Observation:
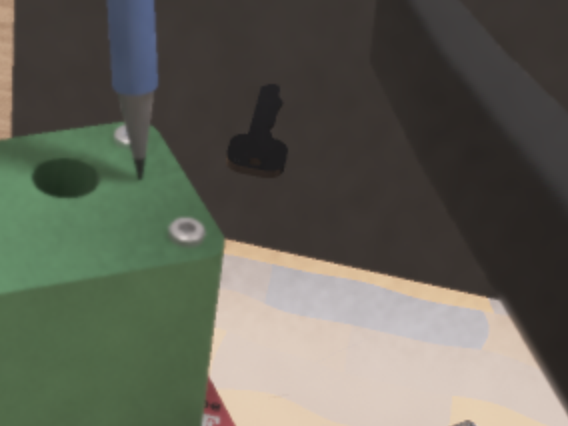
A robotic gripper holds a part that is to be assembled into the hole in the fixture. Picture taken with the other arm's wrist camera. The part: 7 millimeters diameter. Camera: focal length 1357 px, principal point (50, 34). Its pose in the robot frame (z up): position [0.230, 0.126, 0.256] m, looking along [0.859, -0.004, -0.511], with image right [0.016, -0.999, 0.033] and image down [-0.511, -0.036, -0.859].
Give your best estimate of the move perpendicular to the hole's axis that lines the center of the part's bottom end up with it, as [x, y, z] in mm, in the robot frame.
[0.2, 11.9, 0.0]
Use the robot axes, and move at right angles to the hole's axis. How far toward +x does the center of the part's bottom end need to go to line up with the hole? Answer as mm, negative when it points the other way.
0.2
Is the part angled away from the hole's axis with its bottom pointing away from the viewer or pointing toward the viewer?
toward
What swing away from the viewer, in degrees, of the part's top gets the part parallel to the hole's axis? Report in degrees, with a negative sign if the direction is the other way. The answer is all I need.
-7
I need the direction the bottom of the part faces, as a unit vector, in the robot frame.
[-0.14, -0.11, -0.98]
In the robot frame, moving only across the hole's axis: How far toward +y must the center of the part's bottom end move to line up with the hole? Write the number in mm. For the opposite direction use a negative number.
11.9
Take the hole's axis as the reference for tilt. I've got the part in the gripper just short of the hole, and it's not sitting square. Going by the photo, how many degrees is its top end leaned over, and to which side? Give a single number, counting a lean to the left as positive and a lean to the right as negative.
7°
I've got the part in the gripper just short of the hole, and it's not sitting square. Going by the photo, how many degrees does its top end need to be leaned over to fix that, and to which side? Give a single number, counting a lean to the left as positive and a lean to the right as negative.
-7°
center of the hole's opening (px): (65, 176)
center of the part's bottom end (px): (140, 179)
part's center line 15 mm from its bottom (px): (135, 94)
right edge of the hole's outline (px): (99, 179)
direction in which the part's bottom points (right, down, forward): [0.07, 0.92, 0.39]
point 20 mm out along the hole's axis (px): (70, 70)
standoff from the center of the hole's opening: 0.2 mm
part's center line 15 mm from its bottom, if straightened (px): (147, 100)
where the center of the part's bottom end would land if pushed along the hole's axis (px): (140, 180)
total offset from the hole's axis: 11.9 mm
